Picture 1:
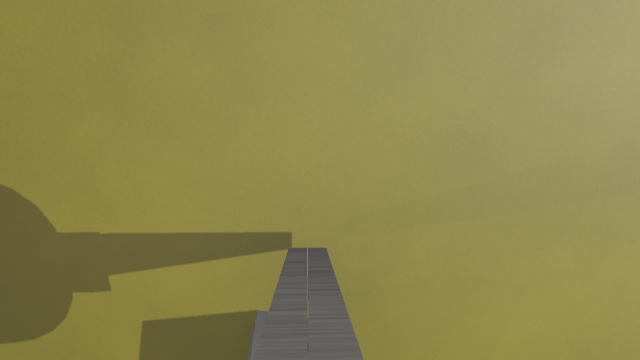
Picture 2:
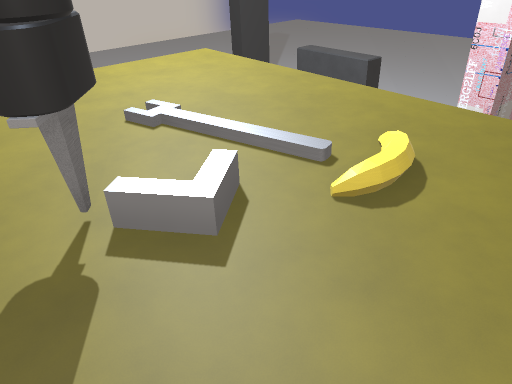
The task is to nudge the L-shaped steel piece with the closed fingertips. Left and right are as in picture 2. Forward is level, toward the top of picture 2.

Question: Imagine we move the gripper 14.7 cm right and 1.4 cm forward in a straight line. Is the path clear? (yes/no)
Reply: no
